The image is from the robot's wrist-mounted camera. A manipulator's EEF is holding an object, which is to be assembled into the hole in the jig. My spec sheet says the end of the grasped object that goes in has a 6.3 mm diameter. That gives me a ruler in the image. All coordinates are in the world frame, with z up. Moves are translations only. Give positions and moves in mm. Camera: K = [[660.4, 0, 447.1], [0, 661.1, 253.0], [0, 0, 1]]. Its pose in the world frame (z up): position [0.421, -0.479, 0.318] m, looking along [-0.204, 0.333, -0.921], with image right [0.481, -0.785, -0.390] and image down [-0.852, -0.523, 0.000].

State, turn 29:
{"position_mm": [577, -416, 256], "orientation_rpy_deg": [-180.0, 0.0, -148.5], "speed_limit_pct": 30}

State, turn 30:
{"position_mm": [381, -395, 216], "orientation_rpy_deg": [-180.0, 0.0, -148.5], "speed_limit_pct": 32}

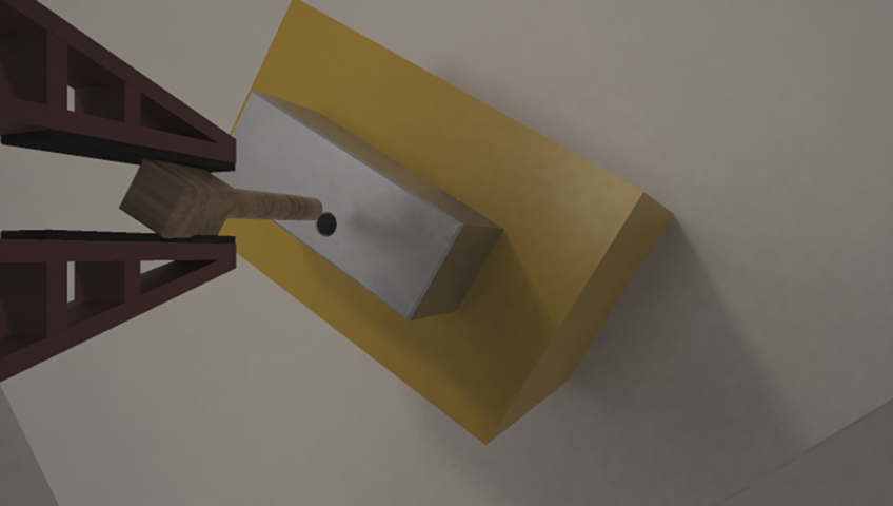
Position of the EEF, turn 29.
[577, -416, 256]
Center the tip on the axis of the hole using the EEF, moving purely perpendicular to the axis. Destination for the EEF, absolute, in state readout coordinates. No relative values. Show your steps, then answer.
Now at [381, -395, 216]
Move by [-7, 5, 0]
x: 381 - 7 = 374
y: -395 + 5 = -390
z: 216 + 0 = 216
Final answer: [374, -390, 216]
